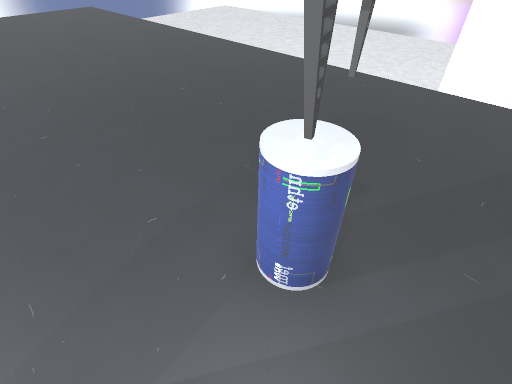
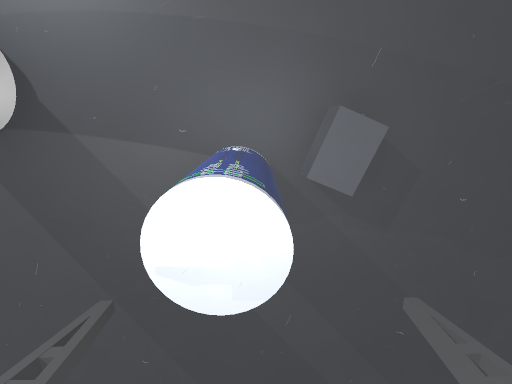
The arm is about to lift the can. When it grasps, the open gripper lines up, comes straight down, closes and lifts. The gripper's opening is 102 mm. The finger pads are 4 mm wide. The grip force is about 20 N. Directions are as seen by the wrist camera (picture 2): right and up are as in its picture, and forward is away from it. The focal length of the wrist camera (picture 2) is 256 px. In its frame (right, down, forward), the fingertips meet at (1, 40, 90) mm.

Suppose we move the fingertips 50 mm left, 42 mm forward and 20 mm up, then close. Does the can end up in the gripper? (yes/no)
no
